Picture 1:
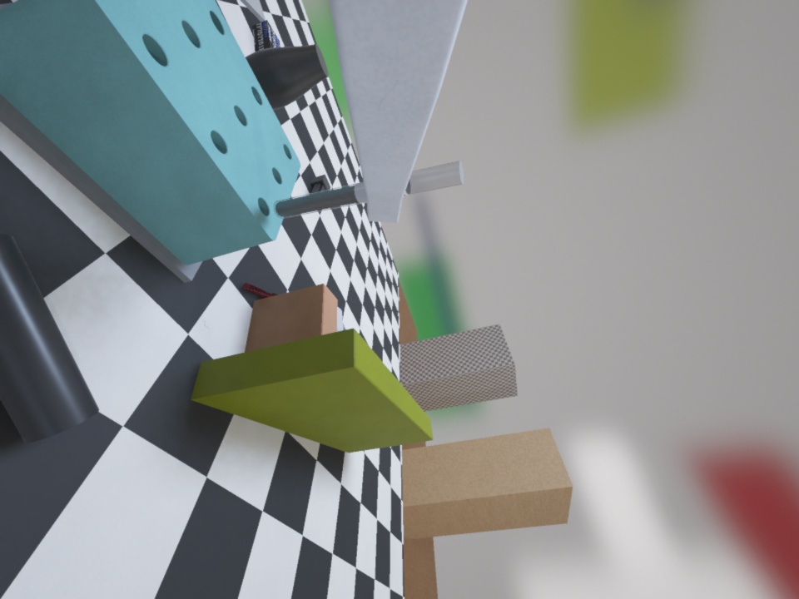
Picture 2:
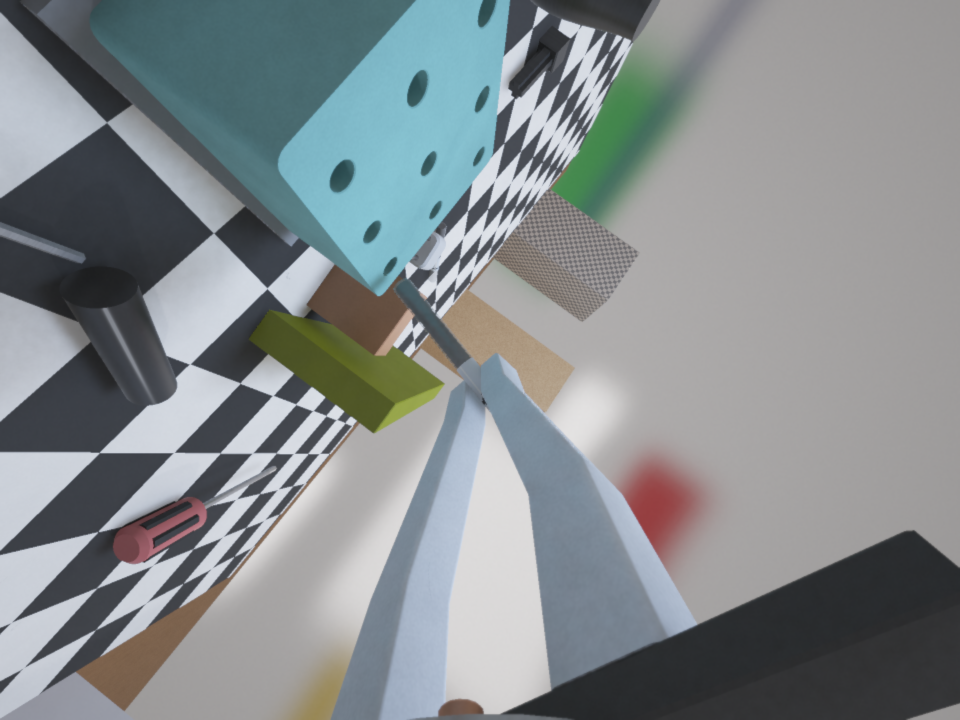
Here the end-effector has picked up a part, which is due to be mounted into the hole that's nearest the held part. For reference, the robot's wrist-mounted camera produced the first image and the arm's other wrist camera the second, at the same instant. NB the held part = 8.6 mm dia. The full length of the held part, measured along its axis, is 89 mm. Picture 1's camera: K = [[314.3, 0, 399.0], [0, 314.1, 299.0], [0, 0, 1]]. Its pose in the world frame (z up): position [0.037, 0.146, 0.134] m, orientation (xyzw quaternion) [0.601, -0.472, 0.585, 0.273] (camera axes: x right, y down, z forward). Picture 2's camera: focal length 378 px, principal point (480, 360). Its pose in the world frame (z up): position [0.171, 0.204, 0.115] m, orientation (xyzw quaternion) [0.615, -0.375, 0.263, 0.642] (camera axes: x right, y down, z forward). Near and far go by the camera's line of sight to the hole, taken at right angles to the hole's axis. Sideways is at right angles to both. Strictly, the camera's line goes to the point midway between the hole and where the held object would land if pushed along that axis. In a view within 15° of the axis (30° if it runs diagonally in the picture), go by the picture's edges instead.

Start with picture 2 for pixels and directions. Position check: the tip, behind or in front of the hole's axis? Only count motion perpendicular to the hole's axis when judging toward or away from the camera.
Behind
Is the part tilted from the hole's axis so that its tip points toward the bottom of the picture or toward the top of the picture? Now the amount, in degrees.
Up, 14°
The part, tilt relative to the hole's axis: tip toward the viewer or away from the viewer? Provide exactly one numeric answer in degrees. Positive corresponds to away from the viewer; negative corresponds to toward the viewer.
5
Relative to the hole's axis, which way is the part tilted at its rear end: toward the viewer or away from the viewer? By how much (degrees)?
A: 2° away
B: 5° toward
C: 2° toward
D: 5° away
B
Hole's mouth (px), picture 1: (264, 206)
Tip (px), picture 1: (279, 209)
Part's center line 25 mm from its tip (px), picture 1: (322, 201)
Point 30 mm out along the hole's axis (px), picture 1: (320, 189)
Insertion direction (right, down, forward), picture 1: [-0.96, 0.22, 0.17]
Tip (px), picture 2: (401, 284)
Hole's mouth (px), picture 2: (390, 266)
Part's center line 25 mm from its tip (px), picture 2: (436, 328)
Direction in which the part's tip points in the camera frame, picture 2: [-0.62, -0.77, 0.12]
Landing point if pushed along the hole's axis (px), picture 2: (387, 274)
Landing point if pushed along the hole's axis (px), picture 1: (265, 214)
